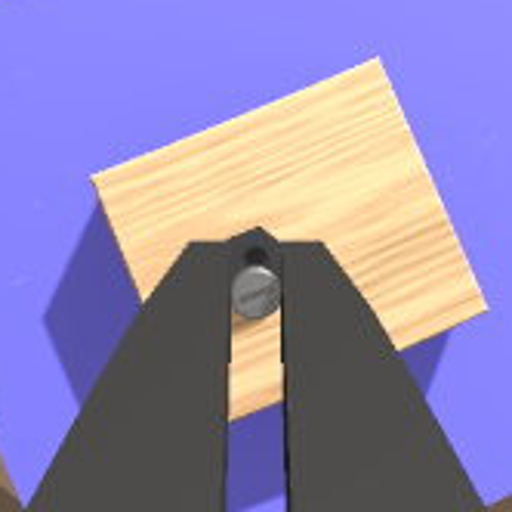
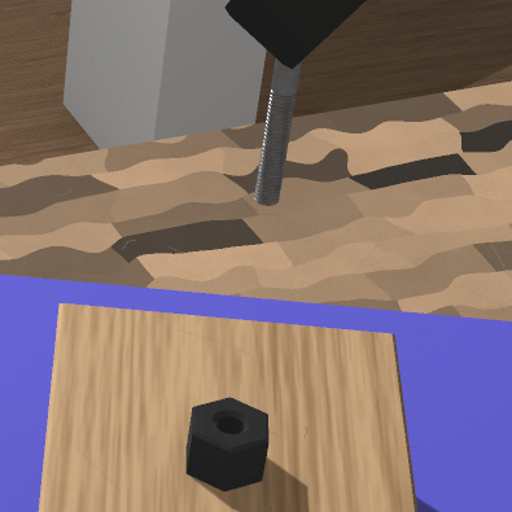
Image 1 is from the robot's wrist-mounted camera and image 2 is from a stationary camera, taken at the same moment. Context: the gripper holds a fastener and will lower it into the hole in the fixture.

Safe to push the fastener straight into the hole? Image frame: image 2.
Yes. It's lined up and straight, so push it straight in.
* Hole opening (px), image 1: [254, 261]
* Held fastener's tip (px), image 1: [256, 275]
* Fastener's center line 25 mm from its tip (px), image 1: [255, 292]
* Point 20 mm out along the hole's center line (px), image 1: [254, 269]
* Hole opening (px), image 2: [230, 422]
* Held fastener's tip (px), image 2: [266, 199]
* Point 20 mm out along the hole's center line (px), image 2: [251, 294]
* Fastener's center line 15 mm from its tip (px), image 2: [284, 87]
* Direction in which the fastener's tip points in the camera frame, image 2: [-0.04, 0.80, 0.60]
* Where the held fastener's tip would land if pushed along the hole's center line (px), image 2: [230, 420]
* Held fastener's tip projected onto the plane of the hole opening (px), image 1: [256, 260]
